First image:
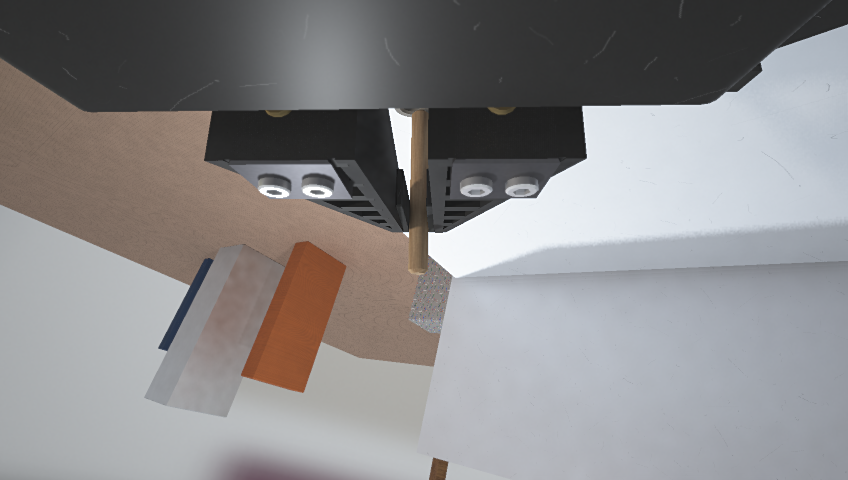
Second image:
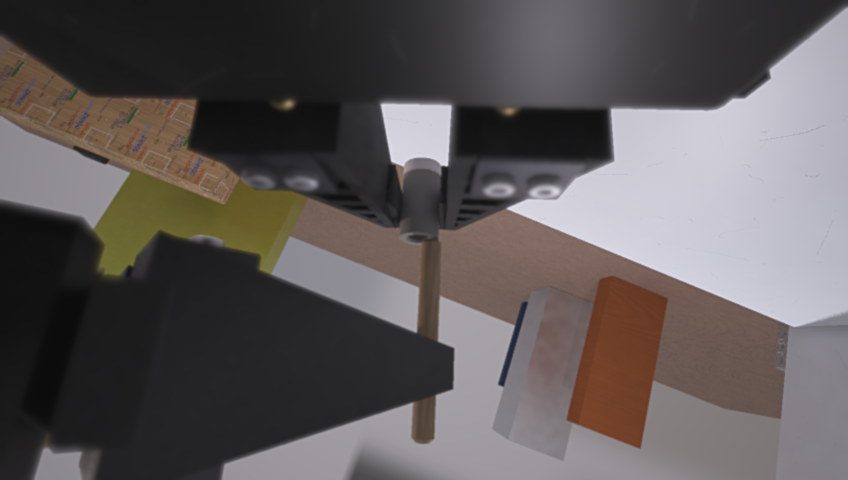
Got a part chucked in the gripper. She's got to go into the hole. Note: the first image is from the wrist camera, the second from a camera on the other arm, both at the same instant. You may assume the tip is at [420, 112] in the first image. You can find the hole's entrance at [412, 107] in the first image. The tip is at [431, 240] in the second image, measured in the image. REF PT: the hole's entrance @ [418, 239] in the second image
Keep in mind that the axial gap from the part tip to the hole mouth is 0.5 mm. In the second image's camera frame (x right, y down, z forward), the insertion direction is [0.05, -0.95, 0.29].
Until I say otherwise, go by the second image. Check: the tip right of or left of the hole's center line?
right
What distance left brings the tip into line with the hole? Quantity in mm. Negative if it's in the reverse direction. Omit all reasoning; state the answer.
4.7
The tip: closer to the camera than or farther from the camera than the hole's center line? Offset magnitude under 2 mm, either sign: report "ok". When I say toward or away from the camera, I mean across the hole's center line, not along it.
ok
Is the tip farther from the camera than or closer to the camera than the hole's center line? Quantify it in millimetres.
closer, 0.3 mm
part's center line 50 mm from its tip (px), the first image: [418, 230]
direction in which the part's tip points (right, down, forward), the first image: [0.02, -0.97, 0.24]
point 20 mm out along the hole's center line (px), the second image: [415, 293]
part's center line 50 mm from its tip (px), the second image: [425, 386]
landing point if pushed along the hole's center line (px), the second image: [431, 239]
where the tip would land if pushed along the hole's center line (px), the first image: [420, 111]
